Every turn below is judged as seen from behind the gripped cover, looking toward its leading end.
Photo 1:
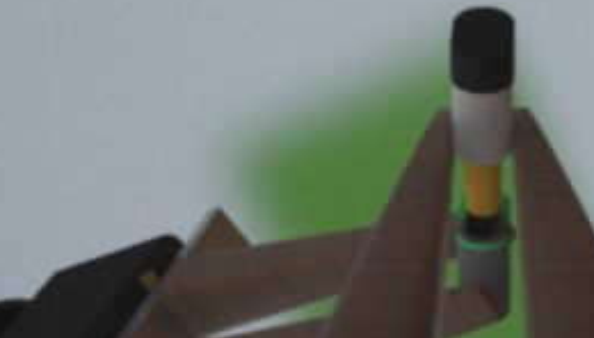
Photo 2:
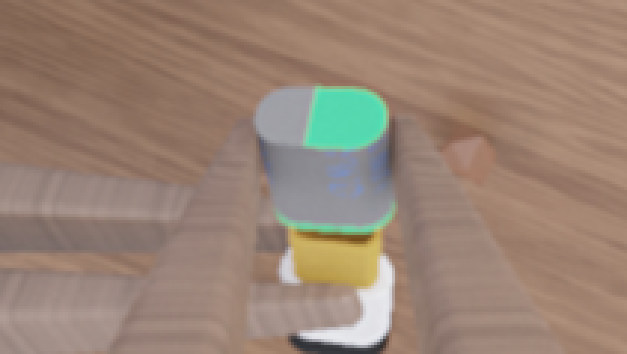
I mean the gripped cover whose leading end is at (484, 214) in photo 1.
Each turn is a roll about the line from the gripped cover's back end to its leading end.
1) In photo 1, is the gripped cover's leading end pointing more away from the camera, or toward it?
Toward

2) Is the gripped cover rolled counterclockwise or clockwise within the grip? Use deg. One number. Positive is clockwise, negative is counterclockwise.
10
